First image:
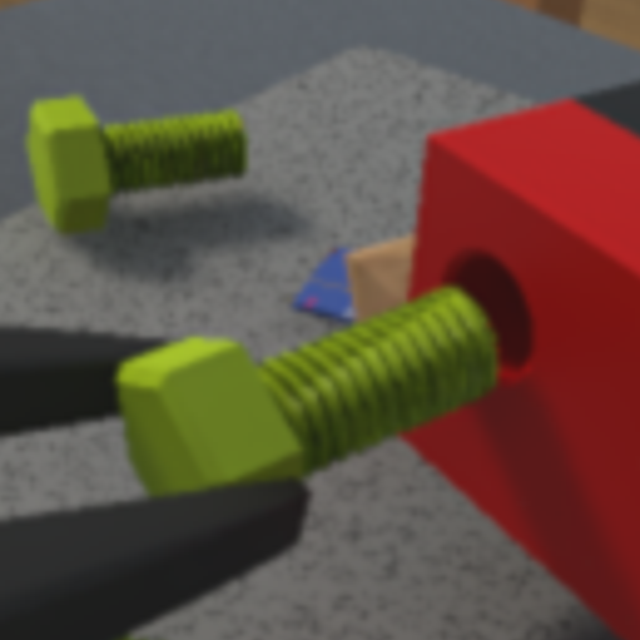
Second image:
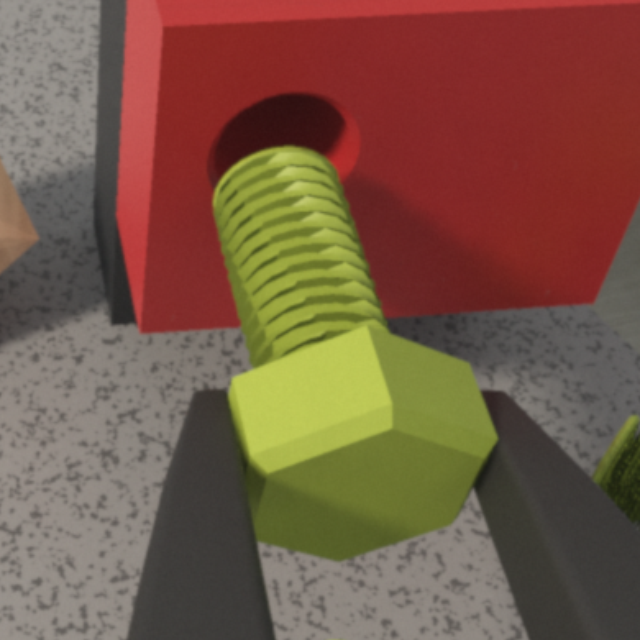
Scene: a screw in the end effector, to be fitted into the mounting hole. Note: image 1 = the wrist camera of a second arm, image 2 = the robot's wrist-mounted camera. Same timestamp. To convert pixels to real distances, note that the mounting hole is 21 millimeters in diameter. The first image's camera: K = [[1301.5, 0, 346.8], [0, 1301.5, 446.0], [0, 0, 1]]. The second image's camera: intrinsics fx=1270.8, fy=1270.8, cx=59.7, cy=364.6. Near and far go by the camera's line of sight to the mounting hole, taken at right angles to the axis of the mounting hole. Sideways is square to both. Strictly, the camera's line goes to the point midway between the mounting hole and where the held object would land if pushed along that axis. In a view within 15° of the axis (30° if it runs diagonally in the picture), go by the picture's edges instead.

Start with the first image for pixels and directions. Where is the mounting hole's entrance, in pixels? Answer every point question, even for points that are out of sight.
x=485, y=318
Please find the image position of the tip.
x=464, y=342
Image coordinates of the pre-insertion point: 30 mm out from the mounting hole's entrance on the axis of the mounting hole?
x=335, y=371
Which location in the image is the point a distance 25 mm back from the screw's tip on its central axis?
x=340, y=395
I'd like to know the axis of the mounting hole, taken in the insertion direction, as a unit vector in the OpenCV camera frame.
[0.82, -0.31, 0.48]
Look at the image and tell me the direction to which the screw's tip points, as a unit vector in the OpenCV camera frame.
[0.82, -0.37, 0.43]
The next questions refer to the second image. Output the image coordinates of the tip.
x=274, y=191
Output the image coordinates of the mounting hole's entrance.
x=283, y=156
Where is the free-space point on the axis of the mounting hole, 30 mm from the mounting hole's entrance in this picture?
x=330, y=291
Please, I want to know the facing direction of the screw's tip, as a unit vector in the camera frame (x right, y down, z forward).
[-0.10, -0.78, 0.62]
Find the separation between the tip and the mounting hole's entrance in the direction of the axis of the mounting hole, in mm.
3
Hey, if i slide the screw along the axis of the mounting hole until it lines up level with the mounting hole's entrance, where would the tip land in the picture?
x=270, y=180
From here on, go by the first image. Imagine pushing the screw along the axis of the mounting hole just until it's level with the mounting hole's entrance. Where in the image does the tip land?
x=476, y=338
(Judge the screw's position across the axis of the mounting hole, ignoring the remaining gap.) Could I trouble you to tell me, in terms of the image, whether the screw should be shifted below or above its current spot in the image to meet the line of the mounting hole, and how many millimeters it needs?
Above, 3 mm
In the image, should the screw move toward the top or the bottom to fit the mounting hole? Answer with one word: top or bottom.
top
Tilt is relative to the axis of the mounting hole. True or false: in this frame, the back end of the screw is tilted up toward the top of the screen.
False
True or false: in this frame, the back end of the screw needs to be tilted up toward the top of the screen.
True
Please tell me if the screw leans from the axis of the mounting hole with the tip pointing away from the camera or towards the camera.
towards
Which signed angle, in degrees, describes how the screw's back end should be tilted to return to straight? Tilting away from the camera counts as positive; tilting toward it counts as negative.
-3°
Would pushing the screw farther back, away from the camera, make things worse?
Yes
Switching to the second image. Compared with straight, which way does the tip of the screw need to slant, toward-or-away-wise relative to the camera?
Away from the camera
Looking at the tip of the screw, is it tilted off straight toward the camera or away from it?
Toward
